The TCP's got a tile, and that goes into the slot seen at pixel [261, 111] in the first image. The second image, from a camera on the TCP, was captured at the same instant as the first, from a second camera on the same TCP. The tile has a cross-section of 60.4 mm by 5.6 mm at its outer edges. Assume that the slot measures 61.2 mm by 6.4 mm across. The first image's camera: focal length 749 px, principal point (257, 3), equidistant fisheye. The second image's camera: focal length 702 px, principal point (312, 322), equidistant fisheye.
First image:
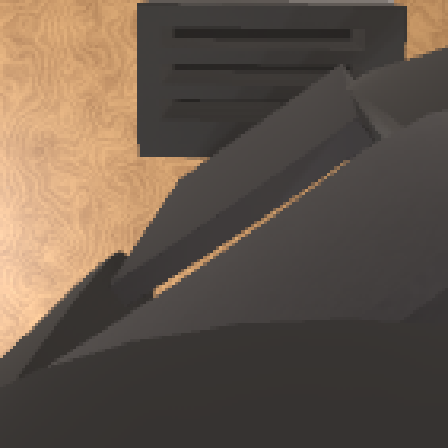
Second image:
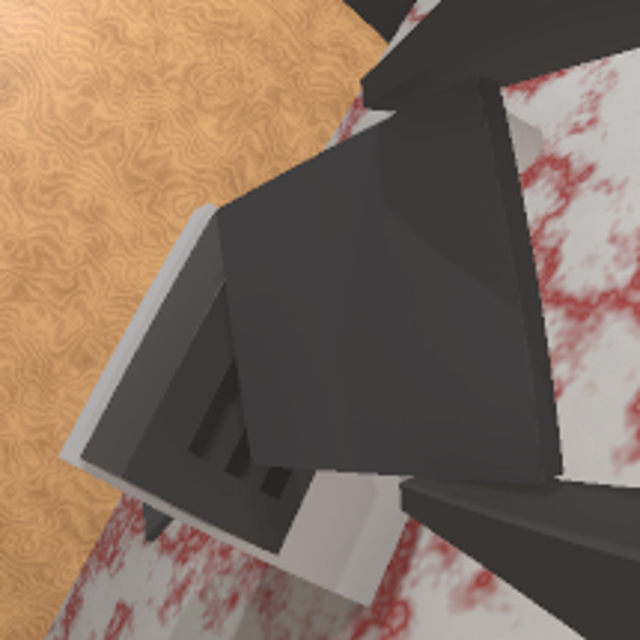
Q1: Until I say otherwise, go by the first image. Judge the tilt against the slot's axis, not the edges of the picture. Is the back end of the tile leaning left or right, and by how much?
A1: Left, 4°

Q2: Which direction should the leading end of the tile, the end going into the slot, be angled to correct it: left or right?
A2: left

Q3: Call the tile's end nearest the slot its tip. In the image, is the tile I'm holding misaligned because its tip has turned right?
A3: Yes

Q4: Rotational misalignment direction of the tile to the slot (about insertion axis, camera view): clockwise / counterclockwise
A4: counterclockwise

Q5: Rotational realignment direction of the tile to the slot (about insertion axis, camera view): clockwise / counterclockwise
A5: clockwise

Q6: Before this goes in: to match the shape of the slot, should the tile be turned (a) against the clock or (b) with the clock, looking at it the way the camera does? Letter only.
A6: b

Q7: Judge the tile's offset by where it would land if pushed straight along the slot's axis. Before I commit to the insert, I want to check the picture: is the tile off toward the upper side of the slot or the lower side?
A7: It's off toward the lower side in the picture.

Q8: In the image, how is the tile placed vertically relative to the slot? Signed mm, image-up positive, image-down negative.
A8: -5.2 mm
